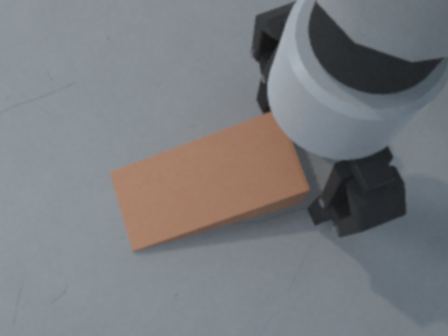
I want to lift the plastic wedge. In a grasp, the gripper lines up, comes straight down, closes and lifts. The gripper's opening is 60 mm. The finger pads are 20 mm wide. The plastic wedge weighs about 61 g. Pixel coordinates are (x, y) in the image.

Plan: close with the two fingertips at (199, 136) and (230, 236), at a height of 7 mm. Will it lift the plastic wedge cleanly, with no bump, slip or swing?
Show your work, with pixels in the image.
Way in: clear.
The fingers overlap it by 11 mm from their tips.
Width at the pads: 46 mm
Once gripped, the pads press on it head-on.
Weight: about 61 g
Center of mass: (227, 177), 8 mm horizontally from the middle of where it's gripped
The pads can hold that.
Answer: Yes
